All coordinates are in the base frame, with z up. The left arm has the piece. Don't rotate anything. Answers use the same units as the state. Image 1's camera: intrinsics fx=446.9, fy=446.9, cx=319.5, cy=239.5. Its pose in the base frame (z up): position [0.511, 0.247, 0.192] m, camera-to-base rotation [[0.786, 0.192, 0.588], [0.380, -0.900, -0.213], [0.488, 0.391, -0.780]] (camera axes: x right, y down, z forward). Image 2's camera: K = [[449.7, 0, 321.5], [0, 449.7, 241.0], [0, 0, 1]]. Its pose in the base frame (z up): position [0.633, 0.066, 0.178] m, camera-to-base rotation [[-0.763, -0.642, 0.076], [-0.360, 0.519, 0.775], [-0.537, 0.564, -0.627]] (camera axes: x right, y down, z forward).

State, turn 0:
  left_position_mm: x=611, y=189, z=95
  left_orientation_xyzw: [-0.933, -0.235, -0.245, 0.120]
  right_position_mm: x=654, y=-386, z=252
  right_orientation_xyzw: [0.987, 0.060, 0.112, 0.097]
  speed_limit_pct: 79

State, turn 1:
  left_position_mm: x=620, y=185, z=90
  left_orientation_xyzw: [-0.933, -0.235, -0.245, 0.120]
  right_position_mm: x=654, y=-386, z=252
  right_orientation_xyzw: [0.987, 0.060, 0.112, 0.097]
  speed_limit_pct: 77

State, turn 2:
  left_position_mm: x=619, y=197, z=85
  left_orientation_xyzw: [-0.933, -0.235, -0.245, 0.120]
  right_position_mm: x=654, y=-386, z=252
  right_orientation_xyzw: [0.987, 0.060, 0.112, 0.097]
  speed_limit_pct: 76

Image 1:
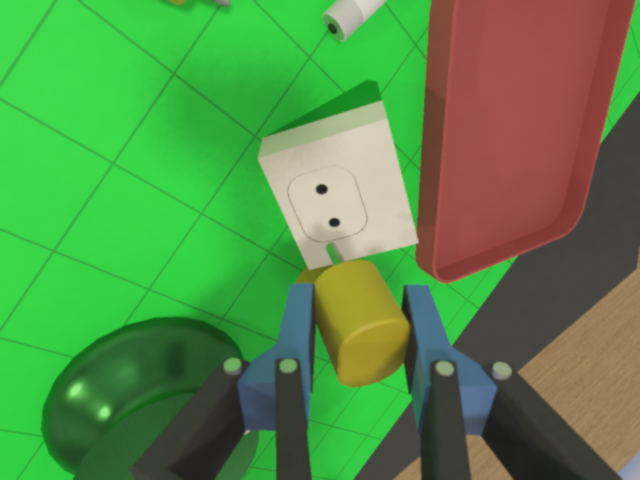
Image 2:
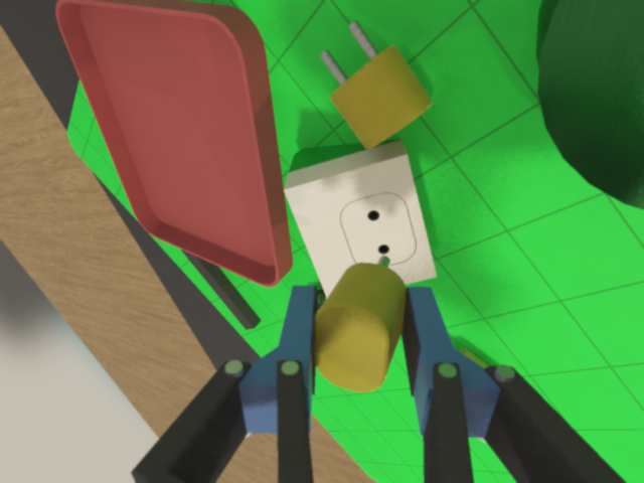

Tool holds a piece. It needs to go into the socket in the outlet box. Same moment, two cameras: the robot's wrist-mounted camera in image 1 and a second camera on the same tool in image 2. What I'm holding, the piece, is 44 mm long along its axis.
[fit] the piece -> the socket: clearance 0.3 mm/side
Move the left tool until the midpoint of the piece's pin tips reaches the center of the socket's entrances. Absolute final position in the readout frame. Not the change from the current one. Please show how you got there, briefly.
Now at x=619, y=197, z=85
Move by x=13, y=15, z=-34
x: 619 + 13 = 632
y: 197 + 15 = 212
z: 85 - 34 = 51
=> x=632, y=212, z=51
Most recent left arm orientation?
[-0.933, -0.235, -0.245, 0.120]
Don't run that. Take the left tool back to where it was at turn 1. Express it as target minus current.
x=1, y=-12, z=5
